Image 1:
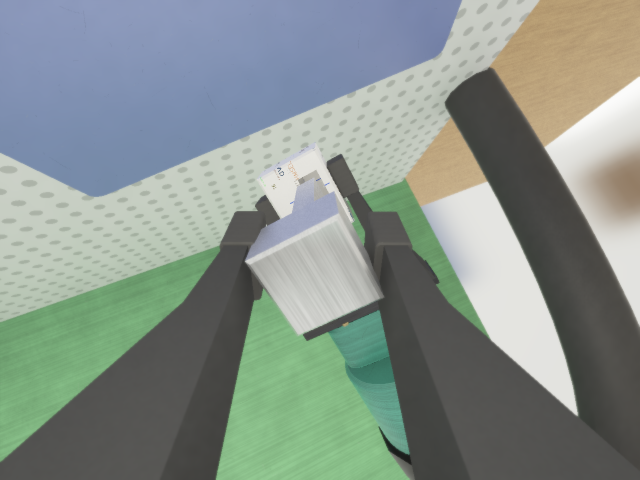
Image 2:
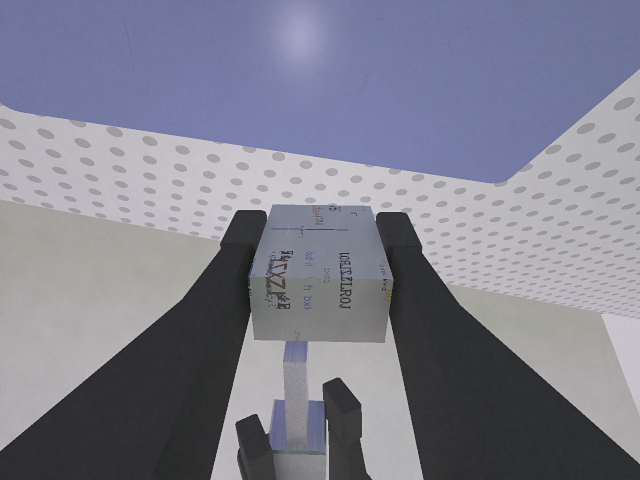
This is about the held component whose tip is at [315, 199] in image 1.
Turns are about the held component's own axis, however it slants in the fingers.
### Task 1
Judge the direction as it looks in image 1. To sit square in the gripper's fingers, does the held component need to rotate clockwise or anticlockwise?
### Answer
Clockwise
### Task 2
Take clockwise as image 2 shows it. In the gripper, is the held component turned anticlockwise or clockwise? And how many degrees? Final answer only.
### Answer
29° clockwise
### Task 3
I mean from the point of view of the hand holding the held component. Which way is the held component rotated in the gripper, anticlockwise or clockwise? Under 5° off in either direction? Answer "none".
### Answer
Anticlockwise
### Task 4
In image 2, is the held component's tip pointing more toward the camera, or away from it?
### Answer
Toward
